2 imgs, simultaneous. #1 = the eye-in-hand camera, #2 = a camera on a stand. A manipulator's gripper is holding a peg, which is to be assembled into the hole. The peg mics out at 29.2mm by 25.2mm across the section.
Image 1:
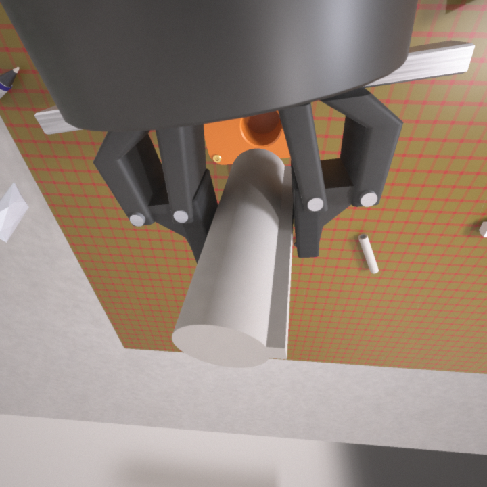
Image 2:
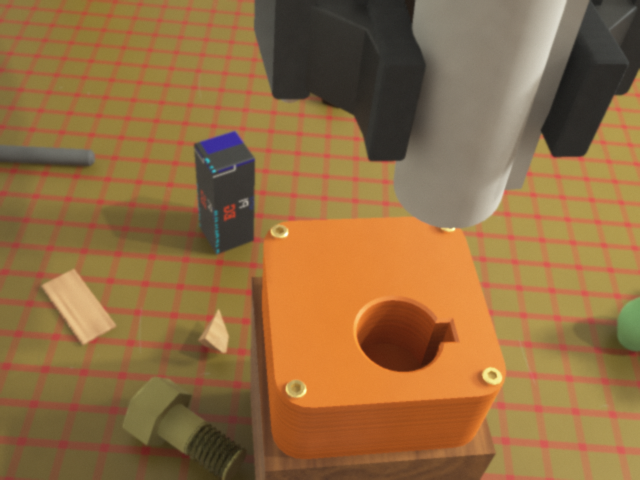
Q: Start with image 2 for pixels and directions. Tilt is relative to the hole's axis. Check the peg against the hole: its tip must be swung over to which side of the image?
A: Left
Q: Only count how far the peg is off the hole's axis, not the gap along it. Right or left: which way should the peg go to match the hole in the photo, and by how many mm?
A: Left, 1 mm
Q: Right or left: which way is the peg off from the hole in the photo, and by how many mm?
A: Right, 1 mm
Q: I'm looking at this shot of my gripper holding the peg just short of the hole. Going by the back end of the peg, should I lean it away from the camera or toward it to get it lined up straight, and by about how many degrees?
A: Away from the camera, 8°
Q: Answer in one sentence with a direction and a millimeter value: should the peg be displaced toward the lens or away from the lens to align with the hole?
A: It should be displaced 2 mm away from the lens.
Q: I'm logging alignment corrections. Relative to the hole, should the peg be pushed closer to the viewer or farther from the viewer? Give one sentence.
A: It should be pushed farther from the viewer.
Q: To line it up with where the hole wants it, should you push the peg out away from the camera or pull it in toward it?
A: Push out
